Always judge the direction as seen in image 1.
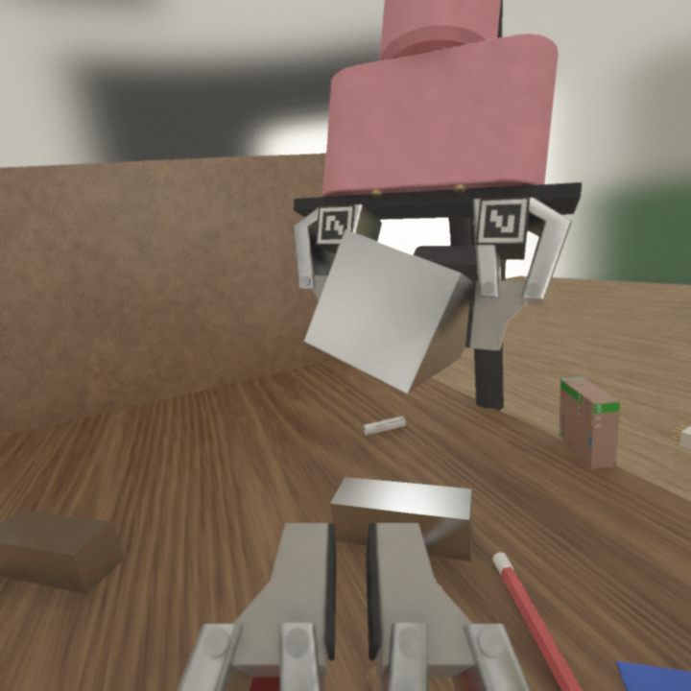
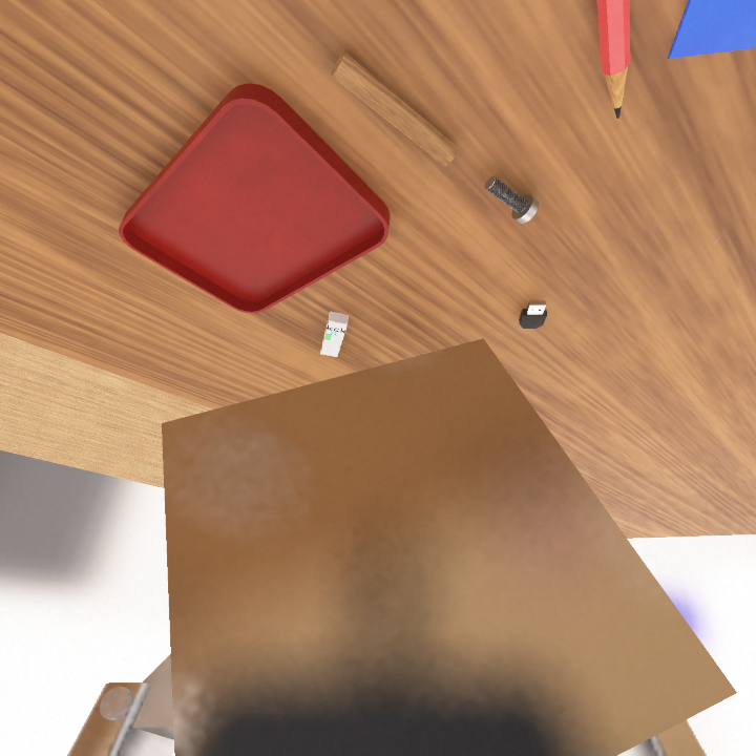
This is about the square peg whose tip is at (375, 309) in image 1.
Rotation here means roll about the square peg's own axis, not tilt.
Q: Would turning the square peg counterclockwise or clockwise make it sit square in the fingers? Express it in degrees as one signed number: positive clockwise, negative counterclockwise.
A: -19
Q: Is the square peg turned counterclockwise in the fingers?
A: No
